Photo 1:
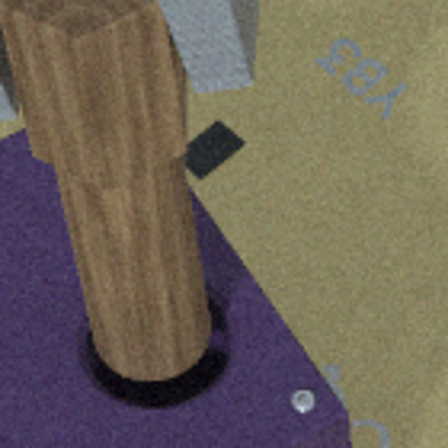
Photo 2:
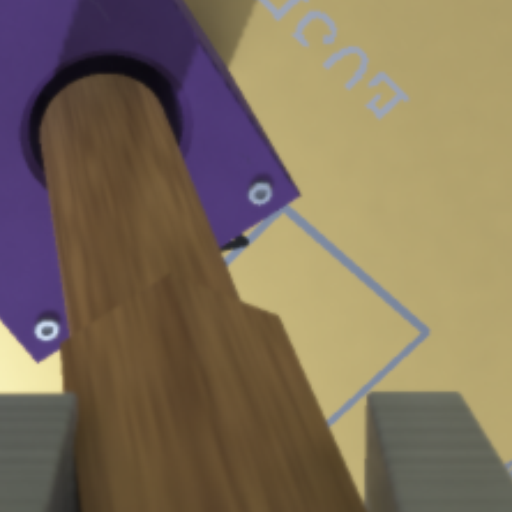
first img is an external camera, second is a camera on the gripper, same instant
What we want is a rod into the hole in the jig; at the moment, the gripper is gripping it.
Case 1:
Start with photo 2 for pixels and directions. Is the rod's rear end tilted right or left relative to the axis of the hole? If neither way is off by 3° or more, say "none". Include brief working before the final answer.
Tip at [102, 128]
50 mm back along its center line: [150, 300]
If it were straight, that would be at [151, 302]
The difference has a component of 0.4 px left
At about 8.51 px/mm, that's 0.4 / 8.51 = 0.0 mm
Its rear end leans asin(0.0 / 50) = 0° that way
Final answer: none
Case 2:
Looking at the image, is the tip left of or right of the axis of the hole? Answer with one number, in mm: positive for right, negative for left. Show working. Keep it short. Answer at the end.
Tip at [102, 128], hole at [107, 131]
Gap along the axis ≈ 0.2 mm
Pushed straight in, it lands at [102, 128]
Its miss has a component of 4.0 px left
Scale that way ≈ 6.37 px/mm
Offset = 4.0 / 6.37 = 0.6 mm
Final answer: -0.6
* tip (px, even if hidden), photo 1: [153, 335]
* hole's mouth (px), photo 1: [158, 339]
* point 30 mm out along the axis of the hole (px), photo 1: [140, 247]
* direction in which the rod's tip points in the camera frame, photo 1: [-0.07, 0.48, 0.88]
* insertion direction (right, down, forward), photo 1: [-0.07, 0.47, 0.88]
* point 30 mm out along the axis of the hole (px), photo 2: [134, 223]
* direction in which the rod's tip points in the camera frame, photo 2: [-0.20, -0.35, 0.91]
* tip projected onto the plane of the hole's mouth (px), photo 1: [153, 335]
